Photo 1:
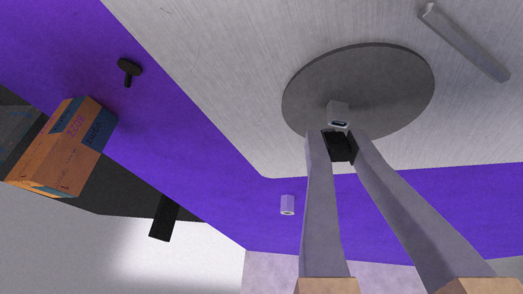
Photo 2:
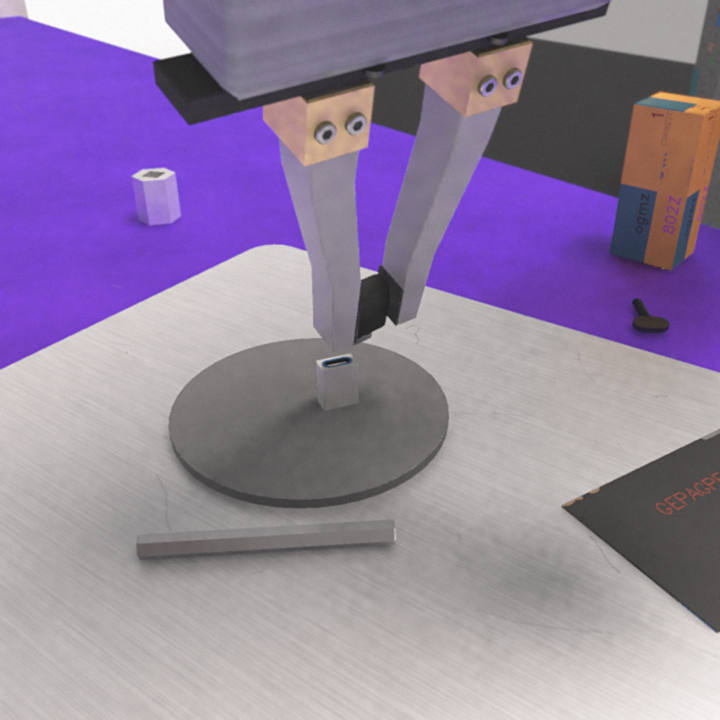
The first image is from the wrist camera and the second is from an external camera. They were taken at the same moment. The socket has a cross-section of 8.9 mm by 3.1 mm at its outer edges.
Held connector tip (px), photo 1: (328,129)
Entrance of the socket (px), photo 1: (339,123)
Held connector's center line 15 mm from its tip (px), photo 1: (334,145)
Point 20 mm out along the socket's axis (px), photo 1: (341,150)
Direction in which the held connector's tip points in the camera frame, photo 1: [0.00, -0.64, 0.76]
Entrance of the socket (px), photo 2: (337,362)
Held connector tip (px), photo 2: (360,339)
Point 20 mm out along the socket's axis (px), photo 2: (335,309)
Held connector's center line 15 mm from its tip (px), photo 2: (365,309)
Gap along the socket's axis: 7 mm
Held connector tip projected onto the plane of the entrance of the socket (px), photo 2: (361,358)
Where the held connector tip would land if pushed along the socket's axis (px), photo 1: (327,120)
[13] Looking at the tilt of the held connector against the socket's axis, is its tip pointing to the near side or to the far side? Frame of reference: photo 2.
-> Far side
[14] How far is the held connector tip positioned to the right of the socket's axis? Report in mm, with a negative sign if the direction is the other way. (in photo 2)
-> 8
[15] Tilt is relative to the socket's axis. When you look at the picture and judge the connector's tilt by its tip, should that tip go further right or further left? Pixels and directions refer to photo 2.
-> The tip should go further right.
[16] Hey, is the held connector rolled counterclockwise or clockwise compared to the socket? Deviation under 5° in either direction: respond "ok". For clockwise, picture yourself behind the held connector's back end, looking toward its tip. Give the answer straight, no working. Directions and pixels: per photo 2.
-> Counterclockwise
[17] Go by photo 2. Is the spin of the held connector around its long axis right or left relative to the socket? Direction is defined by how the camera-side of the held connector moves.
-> Right
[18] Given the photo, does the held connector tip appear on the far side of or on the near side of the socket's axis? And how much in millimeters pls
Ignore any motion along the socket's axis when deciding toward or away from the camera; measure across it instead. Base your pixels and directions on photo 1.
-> 5 mm to the near side
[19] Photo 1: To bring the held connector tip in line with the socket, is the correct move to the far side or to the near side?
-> Far side
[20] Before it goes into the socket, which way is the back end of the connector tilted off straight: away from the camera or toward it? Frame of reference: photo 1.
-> The back end is tilted 17° toward the camera.
